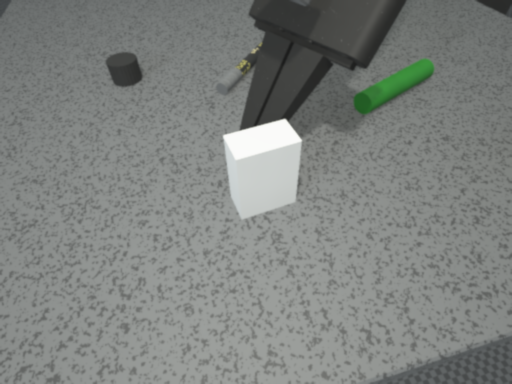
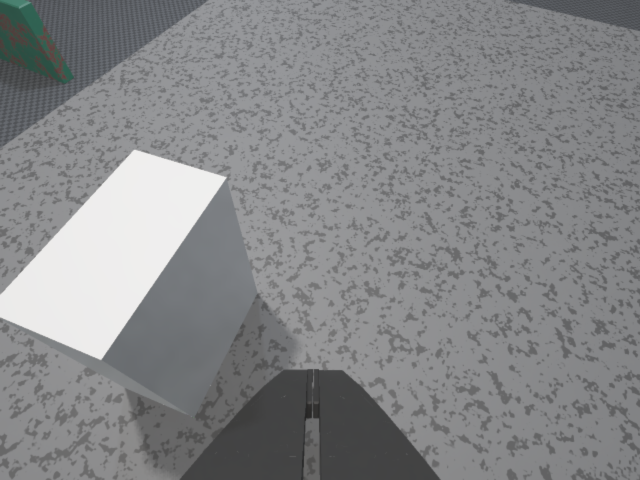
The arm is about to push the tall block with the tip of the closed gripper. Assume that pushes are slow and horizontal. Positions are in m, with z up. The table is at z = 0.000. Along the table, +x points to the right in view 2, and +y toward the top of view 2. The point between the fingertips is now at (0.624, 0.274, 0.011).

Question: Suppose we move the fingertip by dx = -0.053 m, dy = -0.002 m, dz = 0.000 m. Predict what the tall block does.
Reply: It slides, and turns clockwise by about 40° (seen from above).

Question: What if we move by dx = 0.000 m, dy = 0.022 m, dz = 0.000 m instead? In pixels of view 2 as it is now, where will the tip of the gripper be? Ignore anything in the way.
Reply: (313, 314)
